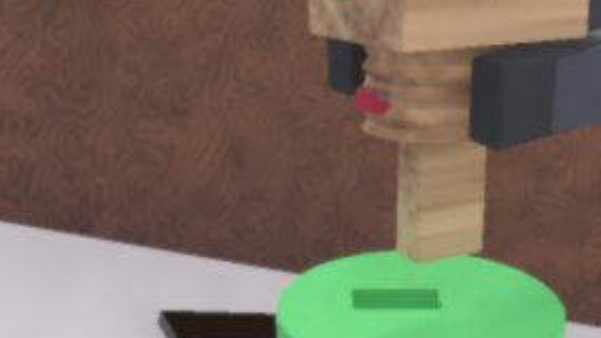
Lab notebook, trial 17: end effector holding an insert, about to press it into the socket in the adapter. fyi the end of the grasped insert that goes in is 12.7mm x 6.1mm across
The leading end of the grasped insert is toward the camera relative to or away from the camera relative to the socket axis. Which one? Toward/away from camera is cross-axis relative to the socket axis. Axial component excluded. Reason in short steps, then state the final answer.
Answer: Tip at (439, 253), socket at (396, 299)
Gap along the axis ≈ 7.1 mm
Pushed straight in, it lands at (437, 293)
Its miss has a component of 7.3 px away from the camera
Scale that way ≈ 2.58 px/mm
Offset = 7.3 / 2.58 = 2.8 mm
=> away

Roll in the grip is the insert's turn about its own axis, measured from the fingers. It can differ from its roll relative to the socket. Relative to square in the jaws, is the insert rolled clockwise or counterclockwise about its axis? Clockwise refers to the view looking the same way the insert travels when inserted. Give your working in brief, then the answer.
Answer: Across its tip, its midline runs from (408, 259) to (468, 247)
Square in the fingers, that would run from (411, 260) to (466, 246)
So it's rolled about 6° clockwise
=> clockwise

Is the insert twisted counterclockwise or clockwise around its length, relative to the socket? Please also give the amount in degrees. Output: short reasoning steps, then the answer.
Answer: Across its tip, its midline runs from (408, 259) to (468, 247)
Matched to the socket, that would run from (402, 252) to (476, 253)
So it's rolled about 32° counterclockwise
=> counterclockwise, 32°

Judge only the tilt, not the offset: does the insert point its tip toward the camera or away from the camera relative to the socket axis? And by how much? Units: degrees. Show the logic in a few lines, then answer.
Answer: Tip at (439, 253)
30 mm back along its center line: (445, 68)
If it were straight, that would be at (446, 71)
The difference has a component of 3.7 px away from the camera
At about 1.53 px/mm, that's 3.7 / 1.53 = 2.4 mm
Its rear end leans asin(2.4 / 30) = 5° that way, so its tip points toward the camera
=> toward, 5°

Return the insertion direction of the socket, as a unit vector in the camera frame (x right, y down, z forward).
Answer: [0.00, 0.93, 0.36]

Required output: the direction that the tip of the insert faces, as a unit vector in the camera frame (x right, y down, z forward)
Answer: [-0.01, 0.96, 0.28]
